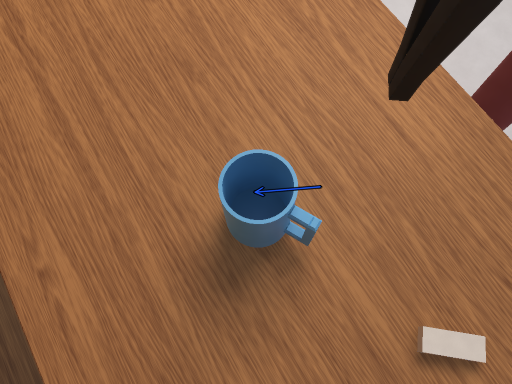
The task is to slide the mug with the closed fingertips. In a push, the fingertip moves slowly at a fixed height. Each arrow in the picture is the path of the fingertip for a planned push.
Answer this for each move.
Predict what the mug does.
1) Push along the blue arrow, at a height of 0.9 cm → It slides, and turns counterclockwise by about 25° (seen from above).
